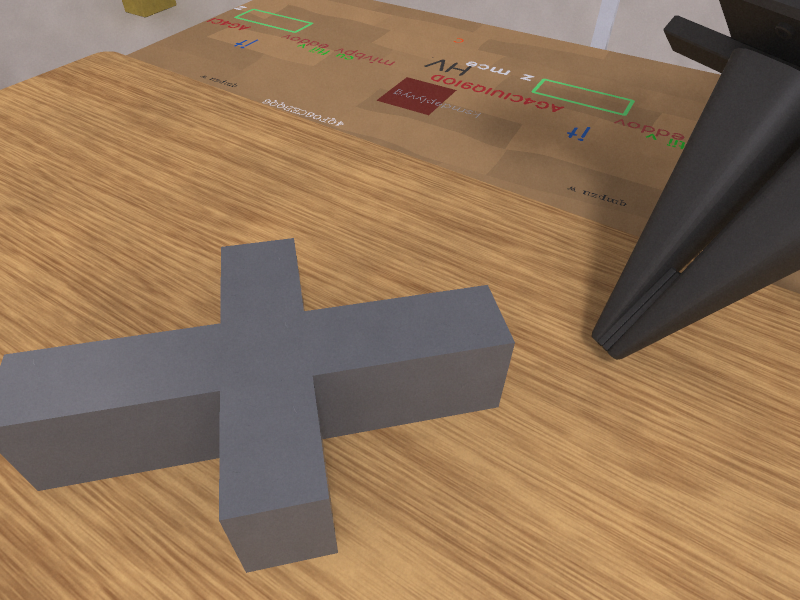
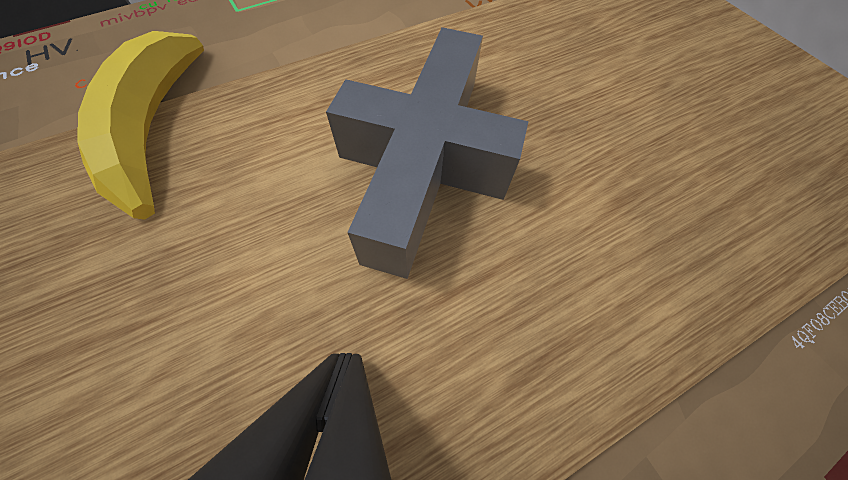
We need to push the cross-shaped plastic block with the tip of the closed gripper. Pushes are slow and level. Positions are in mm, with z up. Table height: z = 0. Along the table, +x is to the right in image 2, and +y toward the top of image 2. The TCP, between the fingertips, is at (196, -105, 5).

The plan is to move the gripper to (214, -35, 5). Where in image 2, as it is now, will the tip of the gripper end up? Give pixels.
(400, 199)

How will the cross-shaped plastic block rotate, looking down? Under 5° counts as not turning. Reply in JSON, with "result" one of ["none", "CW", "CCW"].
{"result": "none"}

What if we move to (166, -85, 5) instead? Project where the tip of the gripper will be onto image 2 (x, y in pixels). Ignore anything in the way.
(275, 305)
